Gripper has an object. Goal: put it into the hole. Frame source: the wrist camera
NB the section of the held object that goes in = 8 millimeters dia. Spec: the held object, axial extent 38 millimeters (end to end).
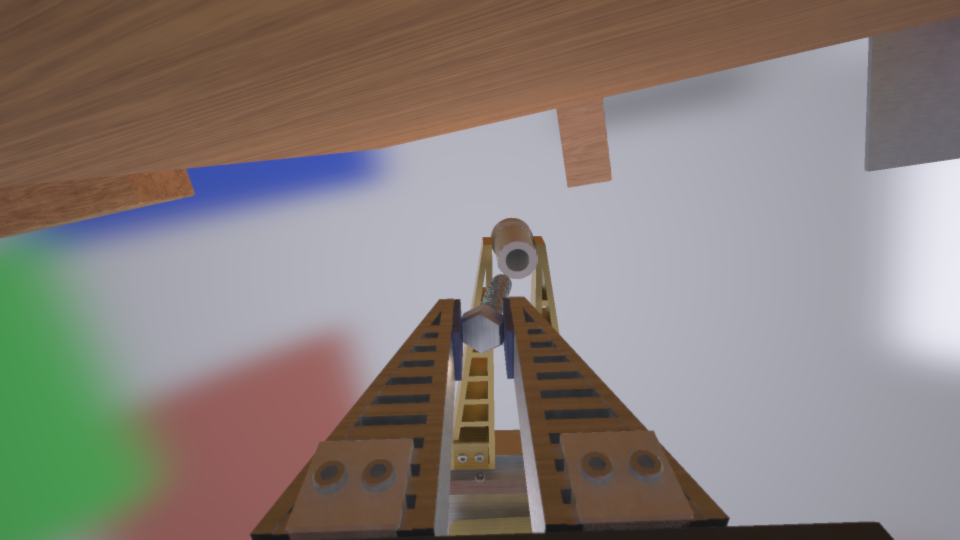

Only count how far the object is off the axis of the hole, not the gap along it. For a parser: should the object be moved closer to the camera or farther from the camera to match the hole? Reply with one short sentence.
It should be moved closer to the camera.
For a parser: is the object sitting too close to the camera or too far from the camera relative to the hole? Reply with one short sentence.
It is too far from the camera.
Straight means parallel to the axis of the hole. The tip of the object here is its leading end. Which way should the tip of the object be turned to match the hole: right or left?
Left
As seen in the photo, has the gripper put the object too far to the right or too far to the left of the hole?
It has put it too far to the left.
